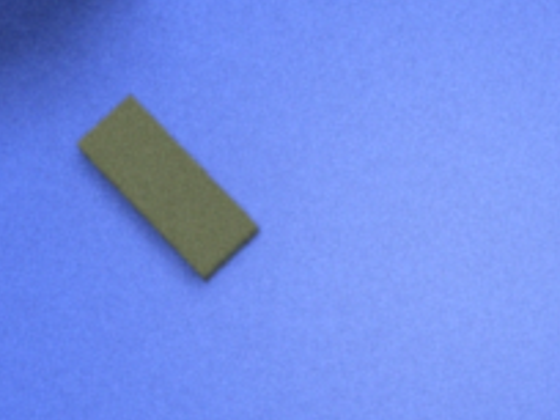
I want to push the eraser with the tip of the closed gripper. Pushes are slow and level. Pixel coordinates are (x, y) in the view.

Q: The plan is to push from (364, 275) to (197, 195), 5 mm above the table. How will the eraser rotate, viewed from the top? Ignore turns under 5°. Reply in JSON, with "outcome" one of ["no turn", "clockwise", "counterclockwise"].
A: {"outcome": "no turn"}
